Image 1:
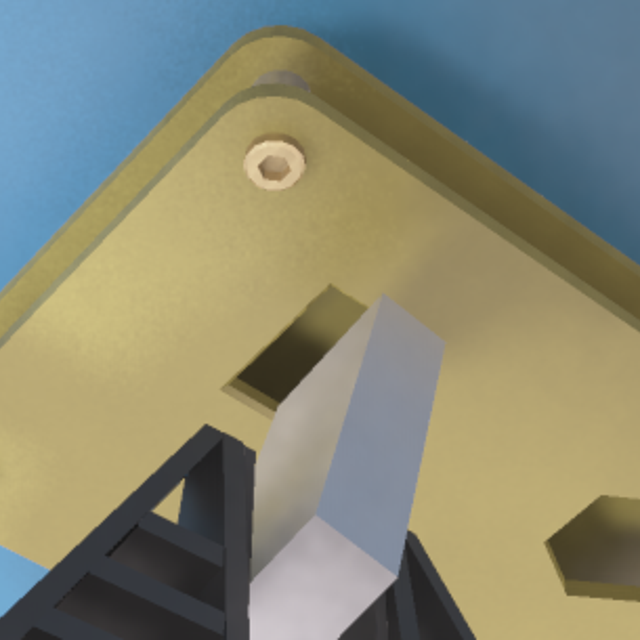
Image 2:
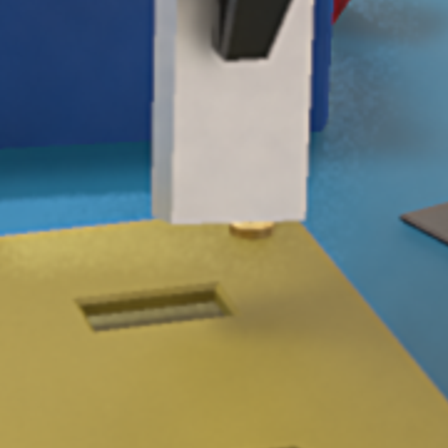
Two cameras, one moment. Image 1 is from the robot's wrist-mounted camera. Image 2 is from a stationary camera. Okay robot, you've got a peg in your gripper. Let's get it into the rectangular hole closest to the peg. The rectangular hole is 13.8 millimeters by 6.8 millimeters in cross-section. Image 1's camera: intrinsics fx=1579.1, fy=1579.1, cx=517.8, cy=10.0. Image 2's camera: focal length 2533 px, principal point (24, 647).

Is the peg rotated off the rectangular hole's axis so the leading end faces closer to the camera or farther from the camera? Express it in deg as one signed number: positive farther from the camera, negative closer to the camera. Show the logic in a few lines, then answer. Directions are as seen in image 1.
Leading end at (361, 374)
20 mm back along its center line: (316, 522)
If it were straight, that would be at (360, 578)
The difference has a component of 47.6 px closer to the camera
At about 10.54 px/mm, that's 47.6 / 10.54 = 4.5 mm
Its back end leans asin(4.5 / 20) = 13° that way, so its leading end points farther from the camera
So: 13
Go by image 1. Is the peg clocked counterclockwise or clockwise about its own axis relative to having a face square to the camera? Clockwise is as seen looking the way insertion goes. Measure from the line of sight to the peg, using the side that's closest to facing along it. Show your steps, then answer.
Across its leading end, its midline runs from (329, 350) to (392, 399)
Square to the camera, that would run from (322, 363) to (399, 386)
So it's rolled about 24° clockwise
So: Clockwise
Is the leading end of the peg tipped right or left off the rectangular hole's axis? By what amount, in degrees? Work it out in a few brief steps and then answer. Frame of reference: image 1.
Leading end at (361, 374)
20 mm back along its center line: (316, 522)
If it were straight, that would be at (360, 578)
The difference has a component of 45.1 px left
At about 14.99 px/mm, that's 45.1 / 14.99 = 3.0 mm
Its back end leans asin(3.0 / 20) = 9° that way, so its leading end points right
So: 9° right
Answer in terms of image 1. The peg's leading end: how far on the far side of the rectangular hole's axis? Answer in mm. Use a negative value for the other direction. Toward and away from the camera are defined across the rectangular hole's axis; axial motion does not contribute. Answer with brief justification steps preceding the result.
Image 1: leading end at (361, 374), rectangular hole at (310, 359)
Image 2: leading end at (227, 218), rectangular hole at (156, 306)
Let g be the gap along the axis, d the offset away from image 1's camera, and s the offset to the right in image 1
s ≈ 4.1 mm
In image 1 it looks 1.1 mm out along the axis: 0.66 g + 0.75 d - 0.02 s = 1.1
In image 2 it looks 8.4 mm out along the axis: 0.91 g - 0.34 d - 0.25 s = 8.4
Solving: g = 8.2 mm, d = -5.7 mm
So: -5.7
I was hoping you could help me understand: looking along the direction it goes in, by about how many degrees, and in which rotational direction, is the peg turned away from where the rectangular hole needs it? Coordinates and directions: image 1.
2° counterclockwise
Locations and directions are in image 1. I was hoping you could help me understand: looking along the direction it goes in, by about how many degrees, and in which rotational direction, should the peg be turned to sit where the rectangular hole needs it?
2° clockwise
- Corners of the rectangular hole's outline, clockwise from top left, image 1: (227, 388), (331, 289), (394, 329), (290, 425)
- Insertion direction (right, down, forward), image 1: [-0.08, -0.49, 0.87]
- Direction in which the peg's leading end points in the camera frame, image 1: [0.05, -0.27, 0.96]
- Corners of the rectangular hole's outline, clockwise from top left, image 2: (79, 300), (215, 284), (235, 313), (96, 329)
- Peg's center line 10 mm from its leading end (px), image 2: (230, 111)
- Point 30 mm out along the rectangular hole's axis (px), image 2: (159, 2)
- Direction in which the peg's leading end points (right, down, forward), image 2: [0.00, 0.96, 0.29]
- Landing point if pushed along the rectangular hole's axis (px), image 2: (225, 297)
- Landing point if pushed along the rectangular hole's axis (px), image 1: (361, 306)
